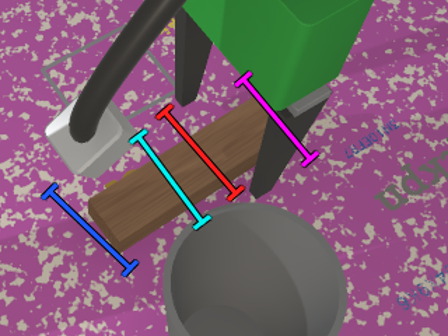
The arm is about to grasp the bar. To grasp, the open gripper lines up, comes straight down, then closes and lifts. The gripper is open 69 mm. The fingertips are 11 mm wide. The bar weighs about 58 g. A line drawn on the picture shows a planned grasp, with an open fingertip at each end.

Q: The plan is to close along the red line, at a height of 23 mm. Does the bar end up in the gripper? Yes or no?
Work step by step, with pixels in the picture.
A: Open fingertips: [164, 111] and [235, 193]
Way in: clear.
Between the pads: nothing. They close 2 mm short of it.
Answer: No
